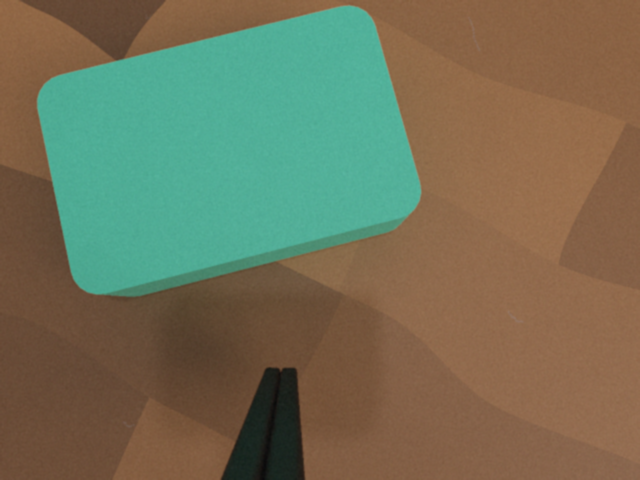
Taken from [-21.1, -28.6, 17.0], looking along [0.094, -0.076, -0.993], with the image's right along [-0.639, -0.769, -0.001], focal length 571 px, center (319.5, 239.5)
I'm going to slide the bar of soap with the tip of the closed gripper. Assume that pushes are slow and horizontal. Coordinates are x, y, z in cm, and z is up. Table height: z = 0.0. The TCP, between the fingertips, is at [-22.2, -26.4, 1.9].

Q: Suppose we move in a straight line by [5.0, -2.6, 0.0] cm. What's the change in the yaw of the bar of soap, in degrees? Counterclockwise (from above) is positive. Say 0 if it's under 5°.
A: 0
